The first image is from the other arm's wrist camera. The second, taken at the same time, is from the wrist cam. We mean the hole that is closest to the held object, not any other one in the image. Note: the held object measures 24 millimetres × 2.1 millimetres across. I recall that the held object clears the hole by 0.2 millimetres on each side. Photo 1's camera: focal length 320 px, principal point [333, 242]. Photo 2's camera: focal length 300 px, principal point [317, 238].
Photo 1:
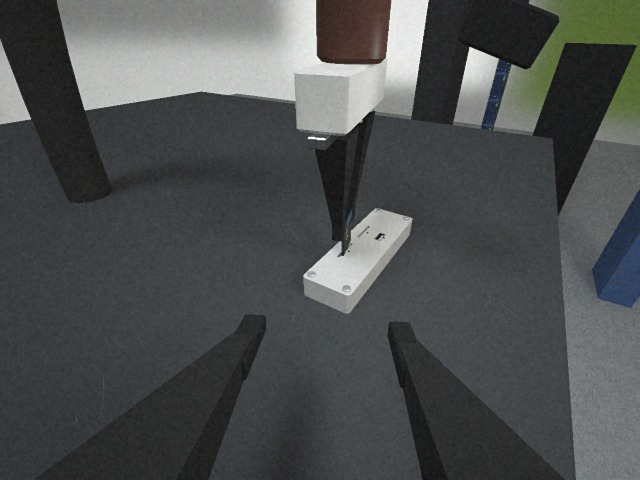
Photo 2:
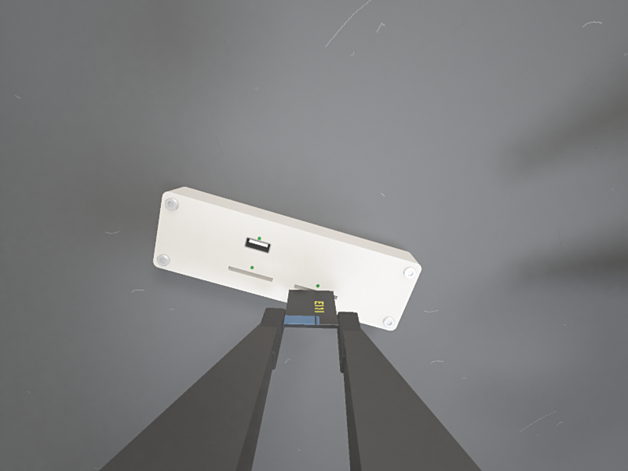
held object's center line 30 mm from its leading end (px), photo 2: [311, 323]
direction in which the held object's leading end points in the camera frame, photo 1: [0.00, 0.81, 0.58]
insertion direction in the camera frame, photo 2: [0.02, -0.30, 0.95]
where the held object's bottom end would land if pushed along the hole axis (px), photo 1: [346, 248]
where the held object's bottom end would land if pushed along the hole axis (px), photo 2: [311, 291]
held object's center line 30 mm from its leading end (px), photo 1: [347, 218]
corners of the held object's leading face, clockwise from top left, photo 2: [288, 289], [333, 290], [333, 294], [288, 292]
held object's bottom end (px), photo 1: [346, 247]
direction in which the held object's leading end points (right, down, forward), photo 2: [-0.02, -0.31, 0.95]
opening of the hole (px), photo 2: [315, 292]
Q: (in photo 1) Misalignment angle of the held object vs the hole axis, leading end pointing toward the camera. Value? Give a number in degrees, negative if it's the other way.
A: -2.3
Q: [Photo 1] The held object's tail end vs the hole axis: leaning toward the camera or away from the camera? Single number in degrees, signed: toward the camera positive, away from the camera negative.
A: 2.3
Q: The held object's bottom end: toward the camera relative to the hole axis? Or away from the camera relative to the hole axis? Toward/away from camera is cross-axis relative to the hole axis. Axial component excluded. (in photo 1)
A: away
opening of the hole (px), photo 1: [344, 250]
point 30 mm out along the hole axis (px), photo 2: [314, 323]
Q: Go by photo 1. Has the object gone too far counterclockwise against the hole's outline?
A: Yes
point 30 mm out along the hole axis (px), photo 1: [346, 219]
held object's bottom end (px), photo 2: [311, 291]
